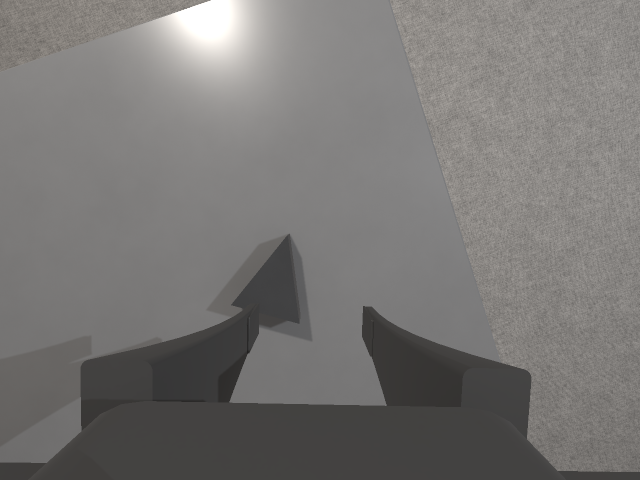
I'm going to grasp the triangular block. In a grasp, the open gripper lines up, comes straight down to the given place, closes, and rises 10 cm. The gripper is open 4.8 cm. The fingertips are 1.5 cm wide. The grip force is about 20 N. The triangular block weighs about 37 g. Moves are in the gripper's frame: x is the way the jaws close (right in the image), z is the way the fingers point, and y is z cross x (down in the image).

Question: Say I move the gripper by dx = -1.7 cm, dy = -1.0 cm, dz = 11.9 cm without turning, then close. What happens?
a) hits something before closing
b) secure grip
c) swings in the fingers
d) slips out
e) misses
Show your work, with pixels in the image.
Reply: Open fingertips: (263, 261) and (320, 263)
Their height above the table: 0.5 cm
Way in: a finger hits the triangular block at (258, 273).
Answer: a
